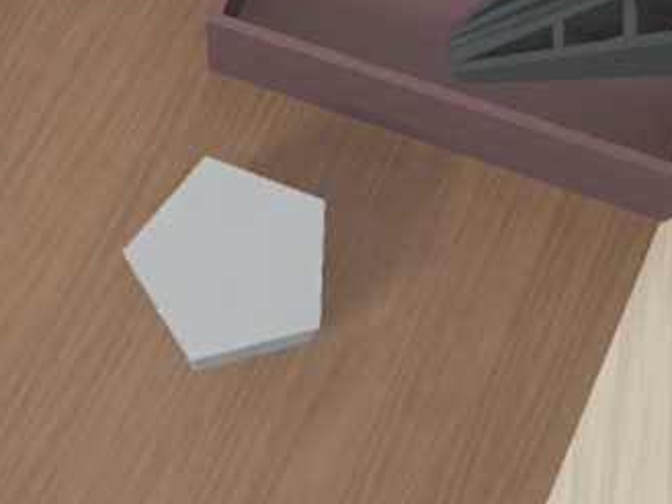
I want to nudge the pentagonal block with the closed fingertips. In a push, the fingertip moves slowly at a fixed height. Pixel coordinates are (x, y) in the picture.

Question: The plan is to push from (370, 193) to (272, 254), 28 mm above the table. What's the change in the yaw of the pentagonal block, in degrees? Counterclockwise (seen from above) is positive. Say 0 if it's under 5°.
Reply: 0
